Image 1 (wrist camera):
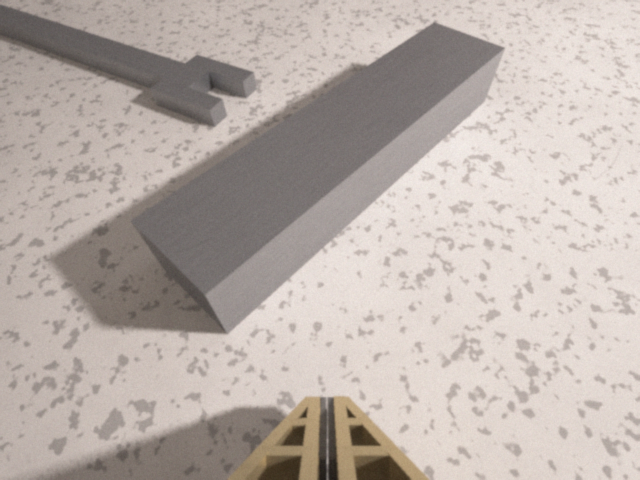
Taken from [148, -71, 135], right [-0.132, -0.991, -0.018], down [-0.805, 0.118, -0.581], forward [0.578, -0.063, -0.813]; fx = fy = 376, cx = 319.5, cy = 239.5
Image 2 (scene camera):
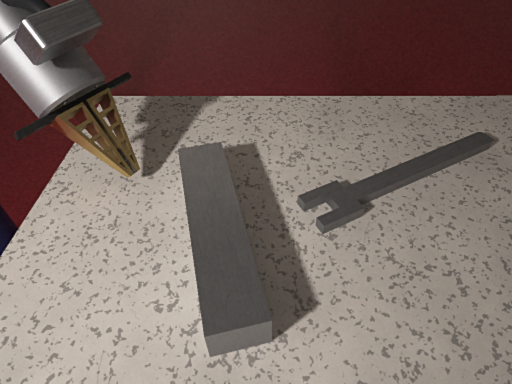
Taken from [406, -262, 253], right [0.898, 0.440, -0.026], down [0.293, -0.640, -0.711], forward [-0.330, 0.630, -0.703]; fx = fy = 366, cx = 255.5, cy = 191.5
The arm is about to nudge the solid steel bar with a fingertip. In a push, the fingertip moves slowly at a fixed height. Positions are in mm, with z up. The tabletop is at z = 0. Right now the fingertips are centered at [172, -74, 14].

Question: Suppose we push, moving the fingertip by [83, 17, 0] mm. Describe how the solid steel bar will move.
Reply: It slides, and turns clockwise by about 15° (seen from above).
